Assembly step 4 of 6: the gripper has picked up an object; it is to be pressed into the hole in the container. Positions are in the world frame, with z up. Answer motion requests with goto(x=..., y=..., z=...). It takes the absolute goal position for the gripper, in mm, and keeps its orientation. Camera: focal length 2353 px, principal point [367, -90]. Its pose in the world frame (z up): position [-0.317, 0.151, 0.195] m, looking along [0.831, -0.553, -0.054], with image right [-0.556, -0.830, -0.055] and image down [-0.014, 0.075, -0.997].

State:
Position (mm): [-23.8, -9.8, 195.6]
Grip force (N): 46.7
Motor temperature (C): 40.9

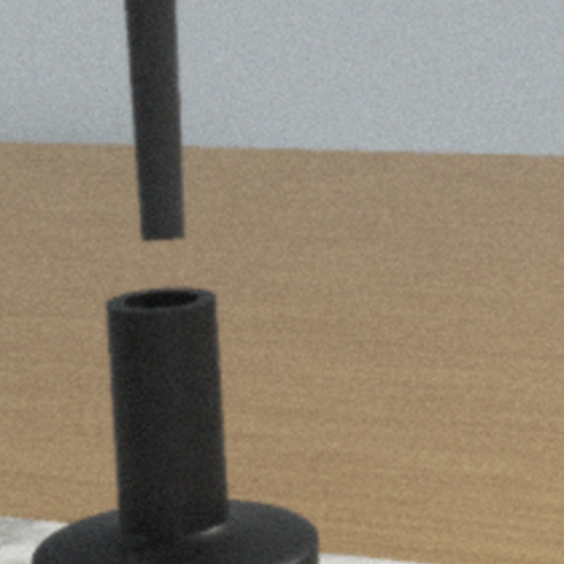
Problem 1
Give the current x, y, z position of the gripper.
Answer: [-23.8, -9.8, 195.6]

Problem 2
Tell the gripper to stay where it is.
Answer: goto(x=-23.8, y=-9.8, z=195.6)
